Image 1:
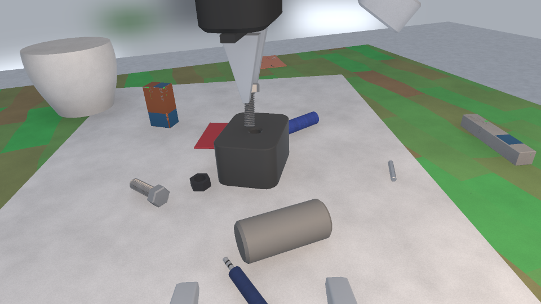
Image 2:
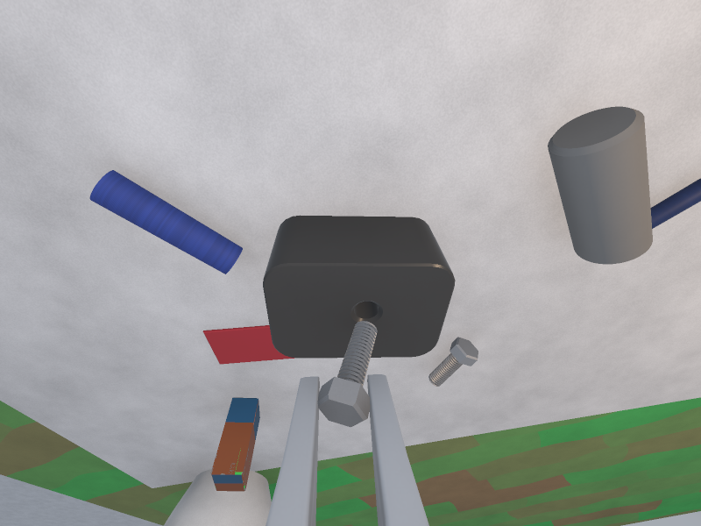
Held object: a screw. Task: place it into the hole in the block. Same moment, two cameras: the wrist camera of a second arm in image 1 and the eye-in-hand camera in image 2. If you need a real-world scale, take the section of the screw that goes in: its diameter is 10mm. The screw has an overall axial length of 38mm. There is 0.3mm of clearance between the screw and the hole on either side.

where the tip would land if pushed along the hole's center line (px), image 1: x=249, y=130
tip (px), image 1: x=249, y=125
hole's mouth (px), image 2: x=366, y=312
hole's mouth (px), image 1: x=255, y=130
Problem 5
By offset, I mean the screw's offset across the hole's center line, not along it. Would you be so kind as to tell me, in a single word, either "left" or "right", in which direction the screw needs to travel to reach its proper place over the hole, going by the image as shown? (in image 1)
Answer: right
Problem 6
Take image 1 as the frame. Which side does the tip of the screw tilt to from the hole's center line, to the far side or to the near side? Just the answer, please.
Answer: near side
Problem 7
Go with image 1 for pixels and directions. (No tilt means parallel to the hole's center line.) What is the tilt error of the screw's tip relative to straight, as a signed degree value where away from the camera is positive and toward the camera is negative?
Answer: -17°
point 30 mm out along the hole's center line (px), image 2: x=373, y=375
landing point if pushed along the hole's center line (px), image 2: x=365, y=321
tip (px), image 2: x=366, y=328
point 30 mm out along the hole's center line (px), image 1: x=253, y=99
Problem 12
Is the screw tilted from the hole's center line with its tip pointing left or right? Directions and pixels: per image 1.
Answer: left
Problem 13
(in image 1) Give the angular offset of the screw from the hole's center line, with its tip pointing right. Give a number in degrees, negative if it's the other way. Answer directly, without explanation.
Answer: -4
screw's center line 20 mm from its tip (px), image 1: x=249, y=103
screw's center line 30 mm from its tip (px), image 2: x=346, y=392
